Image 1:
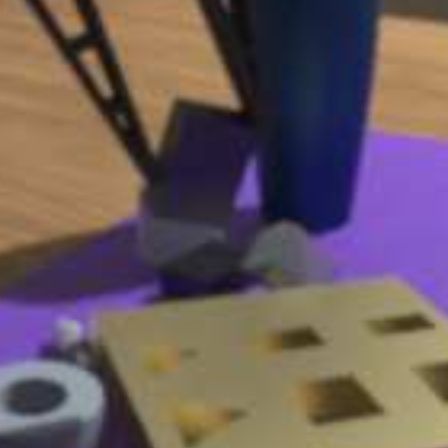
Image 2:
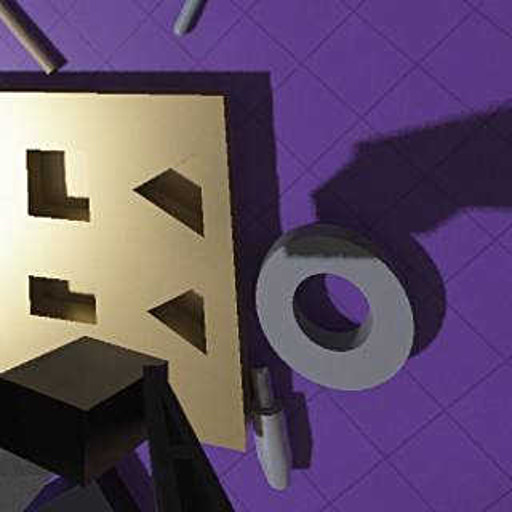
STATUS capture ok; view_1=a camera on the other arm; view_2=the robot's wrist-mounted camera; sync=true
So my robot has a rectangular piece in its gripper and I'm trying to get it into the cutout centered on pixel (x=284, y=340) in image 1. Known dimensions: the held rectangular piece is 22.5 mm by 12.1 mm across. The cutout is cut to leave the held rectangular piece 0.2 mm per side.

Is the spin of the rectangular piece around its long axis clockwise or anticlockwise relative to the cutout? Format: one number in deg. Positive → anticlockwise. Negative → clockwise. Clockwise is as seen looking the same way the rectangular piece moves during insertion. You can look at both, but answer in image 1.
0

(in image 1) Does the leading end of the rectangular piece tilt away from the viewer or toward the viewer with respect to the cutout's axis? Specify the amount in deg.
away, 4 degrees

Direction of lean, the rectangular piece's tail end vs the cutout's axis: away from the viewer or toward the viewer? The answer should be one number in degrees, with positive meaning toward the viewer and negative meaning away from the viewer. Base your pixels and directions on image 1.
4

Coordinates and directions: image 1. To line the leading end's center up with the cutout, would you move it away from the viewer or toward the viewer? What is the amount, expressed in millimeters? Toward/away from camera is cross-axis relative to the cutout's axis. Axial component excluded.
away, 19.9 mm

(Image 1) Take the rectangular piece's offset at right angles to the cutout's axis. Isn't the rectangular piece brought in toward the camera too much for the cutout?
Yes

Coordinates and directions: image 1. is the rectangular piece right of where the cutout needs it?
no

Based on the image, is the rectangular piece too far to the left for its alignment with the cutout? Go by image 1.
Yes

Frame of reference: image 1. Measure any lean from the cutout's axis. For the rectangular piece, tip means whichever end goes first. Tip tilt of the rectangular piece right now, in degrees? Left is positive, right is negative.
+18°

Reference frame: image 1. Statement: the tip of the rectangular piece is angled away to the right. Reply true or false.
false

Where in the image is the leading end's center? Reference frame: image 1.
(183, 212)

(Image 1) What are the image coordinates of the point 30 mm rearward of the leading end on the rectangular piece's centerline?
(216, 118)

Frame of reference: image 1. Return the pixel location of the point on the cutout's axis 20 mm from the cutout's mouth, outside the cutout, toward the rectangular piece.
(286, 280)

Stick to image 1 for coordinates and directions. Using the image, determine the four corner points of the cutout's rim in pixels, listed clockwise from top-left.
(243, 335), (310, 326), (327, 344), (257, 354)

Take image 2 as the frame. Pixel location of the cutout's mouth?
(61, 299)

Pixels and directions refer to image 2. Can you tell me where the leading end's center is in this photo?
(124, 377)

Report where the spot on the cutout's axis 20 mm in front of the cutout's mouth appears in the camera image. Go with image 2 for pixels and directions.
(35, 330)

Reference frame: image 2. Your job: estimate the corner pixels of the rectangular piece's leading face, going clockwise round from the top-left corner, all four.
(85, 335), (168, 360), (168, 423), (83, 392)

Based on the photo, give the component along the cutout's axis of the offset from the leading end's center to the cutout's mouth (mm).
48.6 mm

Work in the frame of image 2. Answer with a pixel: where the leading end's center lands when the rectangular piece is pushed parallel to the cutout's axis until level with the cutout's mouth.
(170, 285)

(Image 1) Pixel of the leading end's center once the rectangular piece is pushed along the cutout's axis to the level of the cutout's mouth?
(183, 368)

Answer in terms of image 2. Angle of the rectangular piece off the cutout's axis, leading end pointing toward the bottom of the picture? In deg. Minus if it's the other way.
9
